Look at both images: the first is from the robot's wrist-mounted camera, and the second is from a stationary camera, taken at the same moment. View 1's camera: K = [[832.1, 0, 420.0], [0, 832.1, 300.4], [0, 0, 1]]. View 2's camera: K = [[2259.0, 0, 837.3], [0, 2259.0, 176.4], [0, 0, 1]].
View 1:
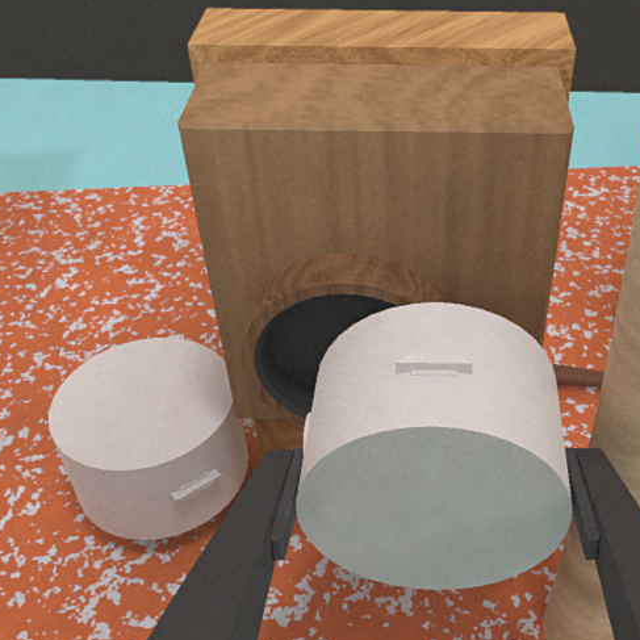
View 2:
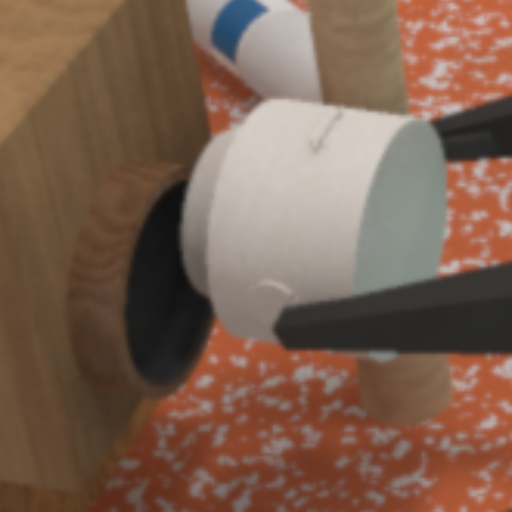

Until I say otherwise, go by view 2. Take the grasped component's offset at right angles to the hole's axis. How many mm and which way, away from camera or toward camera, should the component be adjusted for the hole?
10 mm toward the camera.

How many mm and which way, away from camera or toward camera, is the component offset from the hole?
10 mm away from the camera.

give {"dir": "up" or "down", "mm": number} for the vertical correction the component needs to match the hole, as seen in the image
{"dir": "down", "mm": 13}

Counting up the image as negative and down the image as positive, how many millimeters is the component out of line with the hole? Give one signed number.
-13 mm

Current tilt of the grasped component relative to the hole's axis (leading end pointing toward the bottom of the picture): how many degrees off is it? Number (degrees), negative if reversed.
-1
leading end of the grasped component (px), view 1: (436, 361)
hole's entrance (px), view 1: (348, 366)
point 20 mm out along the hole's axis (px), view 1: (339, 451)
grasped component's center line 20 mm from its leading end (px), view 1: (434, 449)
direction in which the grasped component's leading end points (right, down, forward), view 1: [0.03, -0.65, 0.76]
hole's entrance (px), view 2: (174, 283)
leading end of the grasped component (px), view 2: (220, 212)
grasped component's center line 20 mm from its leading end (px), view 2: (331, 229)
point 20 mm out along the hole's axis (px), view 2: (288, 298)
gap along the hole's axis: 2 mm
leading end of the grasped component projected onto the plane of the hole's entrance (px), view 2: (211, 210)
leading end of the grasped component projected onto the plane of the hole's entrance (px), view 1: (436, 354)

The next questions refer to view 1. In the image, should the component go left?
Yes

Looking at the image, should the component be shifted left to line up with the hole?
Yes

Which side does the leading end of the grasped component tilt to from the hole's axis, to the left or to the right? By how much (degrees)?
1° right

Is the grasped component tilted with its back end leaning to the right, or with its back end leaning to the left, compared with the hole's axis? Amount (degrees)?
1° left
